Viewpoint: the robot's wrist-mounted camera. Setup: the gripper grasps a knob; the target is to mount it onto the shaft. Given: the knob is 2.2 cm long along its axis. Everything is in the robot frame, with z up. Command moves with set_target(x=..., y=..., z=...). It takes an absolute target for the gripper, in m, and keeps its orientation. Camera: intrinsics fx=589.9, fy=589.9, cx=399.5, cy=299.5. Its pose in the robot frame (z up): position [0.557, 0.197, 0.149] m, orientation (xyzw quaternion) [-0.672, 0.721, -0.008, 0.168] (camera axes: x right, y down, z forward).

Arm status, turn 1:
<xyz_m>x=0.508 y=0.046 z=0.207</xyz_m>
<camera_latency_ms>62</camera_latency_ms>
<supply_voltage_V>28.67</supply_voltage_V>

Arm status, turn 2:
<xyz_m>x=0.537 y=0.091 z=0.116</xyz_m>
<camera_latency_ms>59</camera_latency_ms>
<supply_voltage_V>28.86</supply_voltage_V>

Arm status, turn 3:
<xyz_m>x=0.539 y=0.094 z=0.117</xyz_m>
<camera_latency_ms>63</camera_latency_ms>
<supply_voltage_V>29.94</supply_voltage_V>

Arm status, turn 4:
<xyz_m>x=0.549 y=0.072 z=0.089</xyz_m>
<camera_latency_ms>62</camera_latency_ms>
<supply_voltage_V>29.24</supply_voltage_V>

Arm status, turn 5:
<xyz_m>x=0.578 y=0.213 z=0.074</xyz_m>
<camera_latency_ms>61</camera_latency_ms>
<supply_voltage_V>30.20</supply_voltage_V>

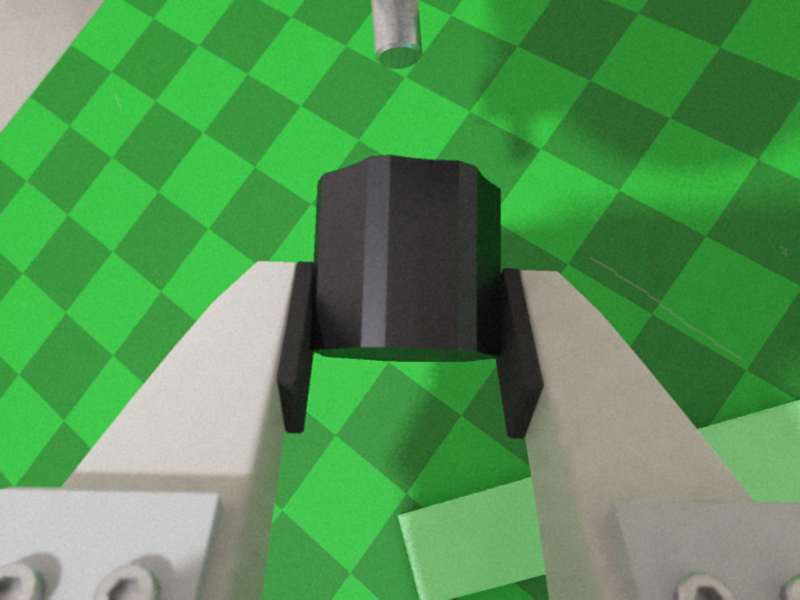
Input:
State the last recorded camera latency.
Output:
61 ms
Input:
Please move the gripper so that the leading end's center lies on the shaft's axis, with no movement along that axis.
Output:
set_target(x=0.578, y=0.213, z=0.074)
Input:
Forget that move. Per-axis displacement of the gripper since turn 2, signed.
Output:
x=0.041 y=0.122 z=-0.042
